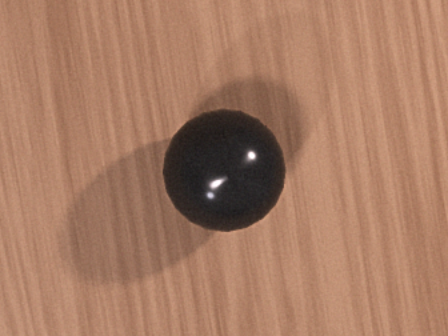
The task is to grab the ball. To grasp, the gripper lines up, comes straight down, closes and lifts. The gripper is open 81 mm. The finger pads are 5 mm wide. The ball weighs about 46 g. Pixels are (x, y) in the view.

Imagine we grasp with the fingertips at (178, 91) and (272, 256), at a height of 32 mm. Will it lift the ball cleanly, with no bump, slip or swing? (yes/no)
yes
